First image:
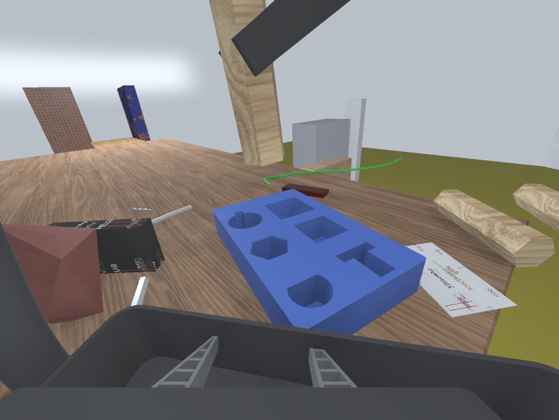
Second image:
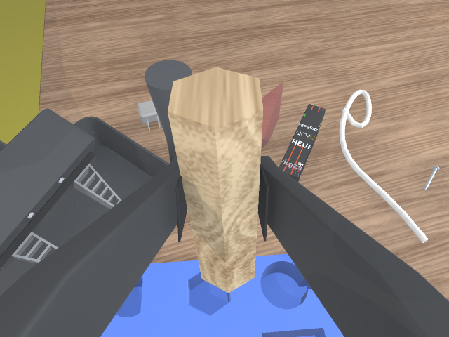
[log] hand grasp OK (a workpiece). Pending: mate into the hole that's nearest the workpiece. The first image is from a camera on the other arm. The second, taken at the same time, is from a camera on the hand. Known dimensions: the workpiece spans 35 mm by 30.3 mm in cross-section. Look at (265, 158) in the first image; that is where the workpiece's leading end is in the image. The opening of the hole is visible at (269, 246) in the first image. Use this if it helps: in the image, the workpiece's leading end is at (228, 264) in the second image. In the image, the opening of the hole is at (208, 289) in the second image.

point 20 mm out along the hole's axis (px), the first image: (268, 227)
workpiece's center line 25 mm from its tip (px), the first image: (259, 126)
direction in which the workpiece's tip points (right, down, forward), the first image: [0.13, 0.85, 0.52]
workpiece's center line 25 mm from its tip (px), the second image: (226, 241)
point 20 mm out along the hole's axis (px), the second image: (207, 281)
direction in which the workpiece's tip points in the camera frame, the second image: [0.04, 0.69, 0.72]
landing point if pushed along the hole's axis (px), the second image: (225, 300)
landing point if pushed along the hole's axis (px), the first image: (272, 236)

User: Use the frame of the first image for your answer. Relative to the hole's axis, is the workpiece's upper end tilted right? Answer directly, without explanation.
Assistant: no

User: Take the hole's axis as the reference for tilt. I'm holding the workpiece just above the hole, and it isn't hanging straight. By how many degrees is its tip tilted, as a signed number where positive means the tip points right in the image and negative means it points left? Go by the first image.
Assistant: 5°

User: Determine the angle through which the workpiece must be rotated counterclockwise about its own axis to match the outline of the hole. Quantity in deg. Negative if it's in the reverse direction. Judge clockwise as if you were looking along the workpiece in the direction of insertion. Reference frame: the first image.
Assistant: 4

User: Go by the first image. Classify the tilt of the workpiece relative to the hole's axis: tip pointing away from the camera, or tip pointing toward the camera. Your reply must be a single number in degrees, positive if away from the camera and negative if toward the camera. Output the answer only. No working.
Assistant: 5

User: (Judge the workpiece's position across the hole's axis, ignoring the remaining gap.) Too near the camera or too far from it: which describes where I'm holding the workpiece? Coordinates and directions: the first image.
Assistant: Too far from it.

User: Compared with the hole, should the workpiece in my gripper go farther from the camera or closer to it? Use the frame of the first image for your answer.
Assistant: It should go closer to the camera.

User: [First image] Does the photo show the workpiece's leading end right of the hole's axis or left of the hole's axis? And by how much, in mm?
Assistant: right, 2.9 mm

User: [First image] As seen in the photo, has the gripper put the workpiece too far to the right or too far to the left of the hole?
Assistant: It has put it too far to the right.

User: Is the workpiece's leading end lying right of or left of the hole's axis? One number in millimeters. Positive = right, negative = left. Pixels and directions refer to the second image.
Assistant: 13.4

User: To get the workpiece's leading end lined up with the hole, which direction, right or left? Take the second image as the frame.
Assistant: left
